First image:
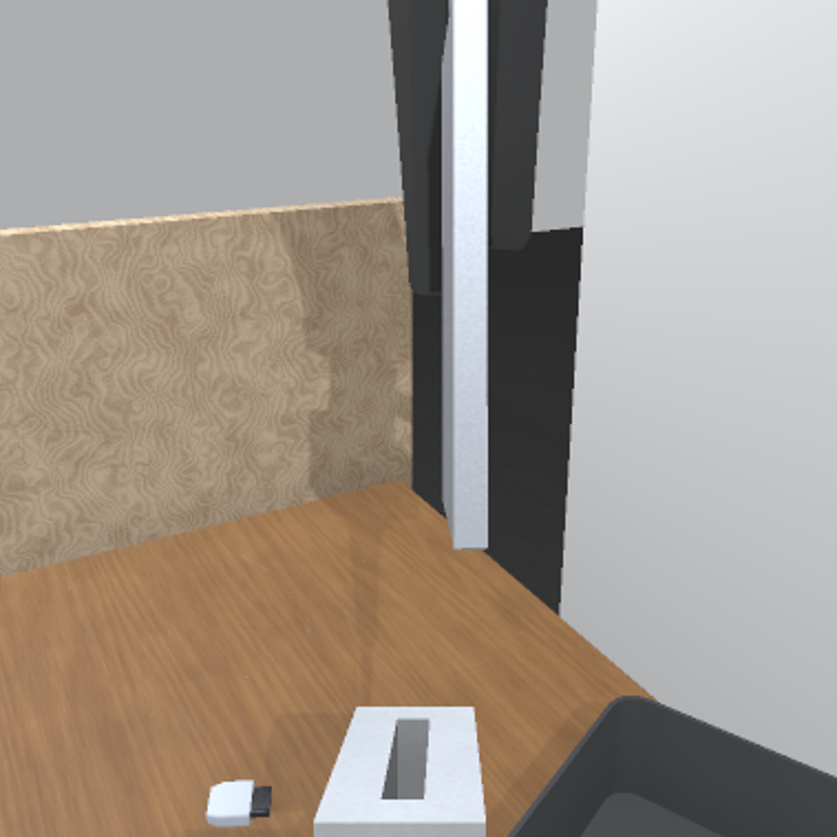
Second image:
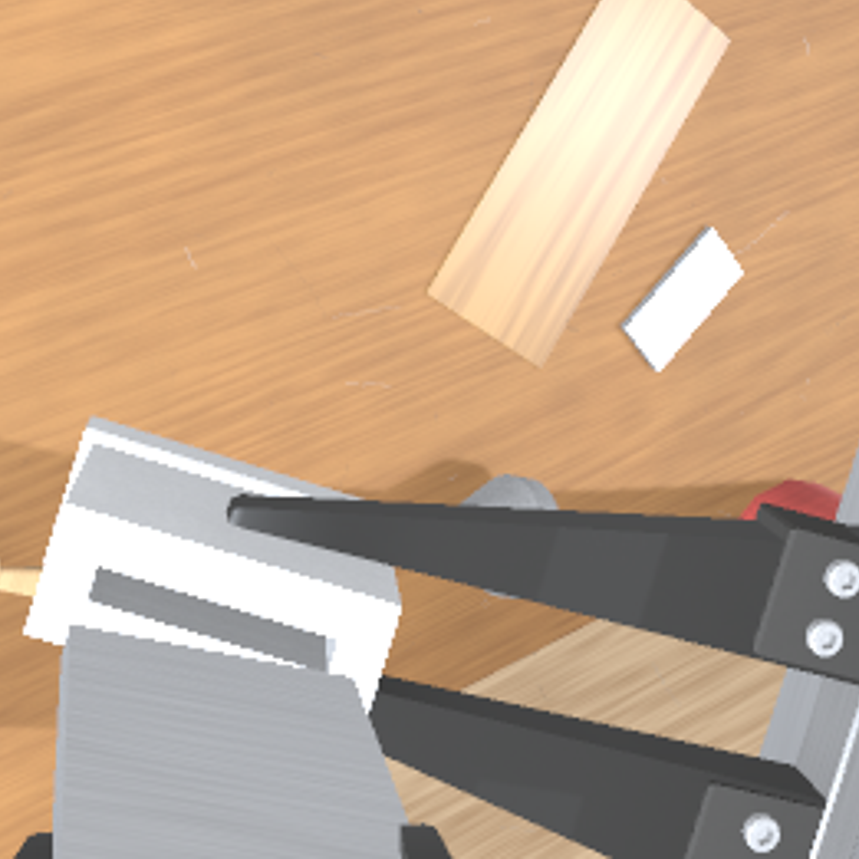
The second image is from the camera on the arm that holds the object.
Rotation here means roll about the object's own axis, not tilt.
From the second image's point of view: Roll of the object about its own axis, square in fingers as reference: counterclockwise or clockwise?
Clockwise
